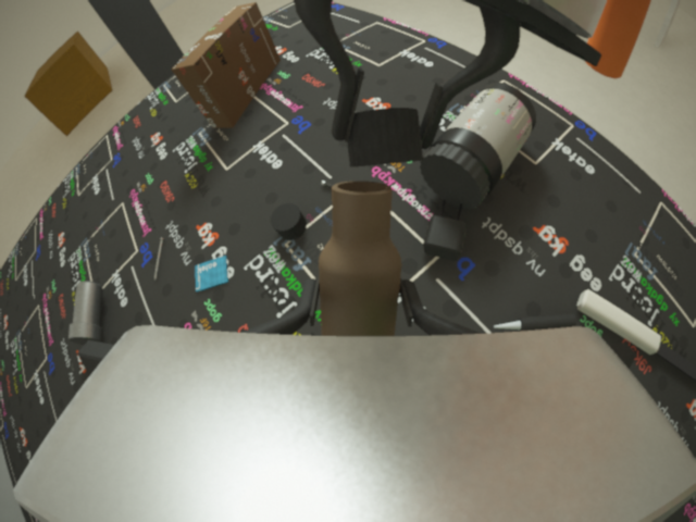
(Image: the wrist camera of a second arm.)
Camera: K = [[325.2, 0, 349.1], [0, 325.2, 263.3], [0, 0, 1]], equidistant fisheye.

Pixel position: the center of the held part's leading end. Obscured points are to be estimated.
(386, 163)
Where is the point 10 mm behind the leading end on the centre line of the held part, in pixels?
(383, 133)
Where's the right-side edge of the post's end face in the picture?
(392, 187)
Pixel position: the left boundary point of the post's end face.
(332, 185)
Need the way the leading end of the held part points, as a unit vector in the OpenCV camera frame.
[0.12, 0.94, 0.31]
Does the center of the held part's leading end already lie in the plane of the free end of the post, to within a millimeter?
No
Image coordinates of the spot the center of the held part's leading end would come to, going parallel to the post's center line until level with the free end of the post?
(385, 179)
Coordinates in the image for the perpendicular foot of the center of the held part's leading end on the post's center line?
(362, 167)
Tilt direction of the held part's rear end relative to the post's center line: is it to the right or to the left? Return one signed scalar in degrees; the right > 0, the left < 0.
-8
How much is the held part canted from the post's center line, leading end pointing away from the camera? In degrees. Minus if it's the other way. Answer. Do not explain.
-7
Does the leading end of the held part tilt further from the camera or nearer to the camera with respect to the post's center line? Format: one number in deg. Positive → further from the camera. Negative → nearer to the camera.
-7
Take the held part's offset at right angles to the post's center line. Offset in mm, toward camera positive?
-12 mm
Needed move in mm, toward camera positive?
12 mm
